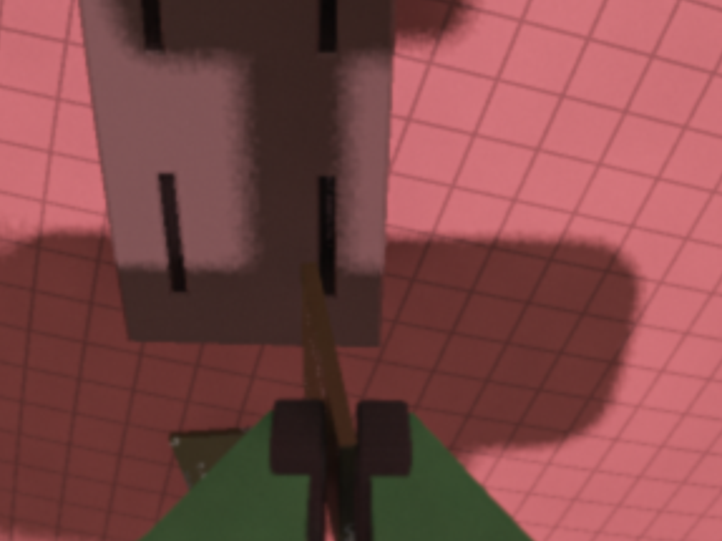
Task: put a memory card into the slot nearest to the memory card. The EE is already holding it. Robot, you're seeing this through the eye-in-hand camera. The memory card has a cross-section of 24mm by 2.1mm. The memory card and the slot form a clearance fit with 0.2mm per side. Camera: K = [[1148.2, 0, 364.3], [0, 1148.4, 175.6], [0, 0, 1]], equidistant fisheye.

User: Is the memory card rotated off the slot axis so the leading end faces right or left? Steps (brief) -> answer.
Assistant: Leading end at (309, 325)
30 mm back along its center line: (344, 494)
If it were straight, that would be at (301, 499)
The difference has a component of 42.6 px right
At about 8.21 px/mm, that's 42.6 / 8.21 = 5.2 mm
Its rear end leans asin(5.2 / 30) = 10° that way, so its leading end points left
=> Left

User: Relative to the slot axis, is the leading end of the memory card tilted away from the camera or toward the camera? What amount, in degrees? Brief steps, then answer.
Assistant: If it were straight, the memory card would be seen about 46° from end-on
It's seen about 45° from end-on
Its rear end leans 46 - 45 = 1° toward the camera, so its leading end points away from the camera
=> Away, 1 degree
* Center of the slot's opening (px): (326, 240)
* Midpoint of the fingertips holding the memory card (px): (340, 464)
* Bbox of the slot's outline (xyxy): [318, 177, 334, 297]
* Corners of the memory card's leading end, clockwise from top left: (300, 262), (316, 260), (317, 382), (303, 384)
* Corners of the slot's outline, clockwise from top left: (318, 177), (334, 177), (333, 297), (318, 297)
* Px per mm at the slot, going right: 6.5
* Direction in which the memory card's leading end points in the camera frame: [-0.18, -0.60, 0.78]
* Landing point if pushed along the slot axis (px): (313, 235)
